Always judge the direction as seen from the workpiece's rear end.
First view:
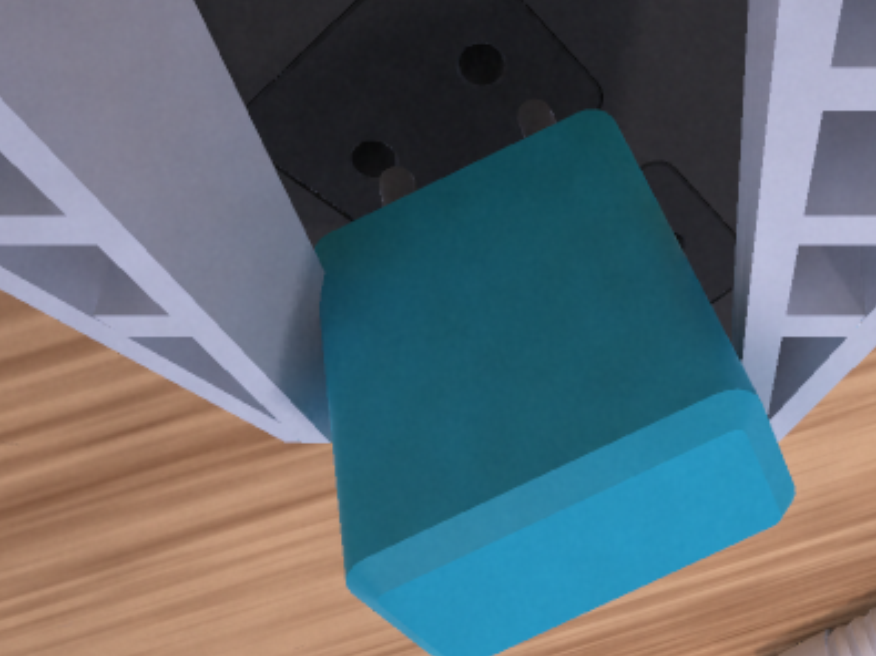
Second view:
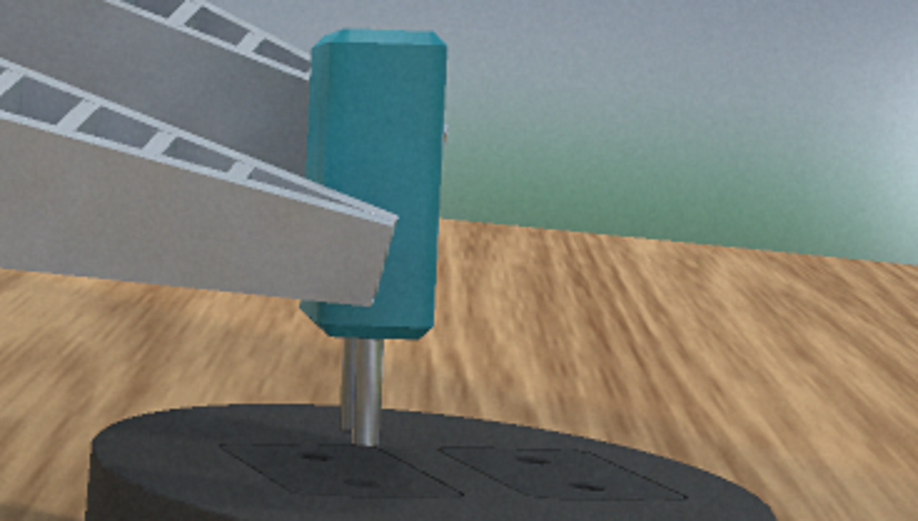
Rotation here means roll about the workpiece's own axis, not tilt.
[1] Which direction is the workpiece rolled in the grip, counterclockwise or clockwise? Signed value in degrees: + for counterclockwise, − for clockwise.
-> 18
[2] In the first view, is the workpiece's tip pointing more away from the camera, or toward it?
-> Away
